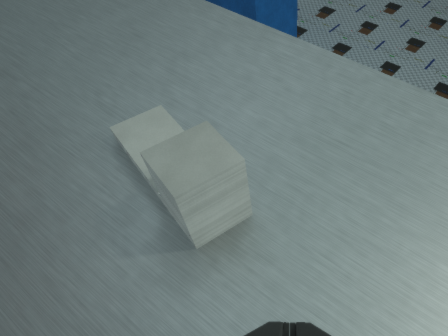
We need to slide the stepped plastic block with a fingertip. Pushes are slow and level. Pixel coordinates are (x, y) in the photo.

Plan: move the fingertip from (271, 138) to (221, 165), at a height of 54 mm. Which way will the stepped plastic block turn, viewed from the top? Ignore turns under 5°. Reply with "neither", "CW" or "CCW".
CW
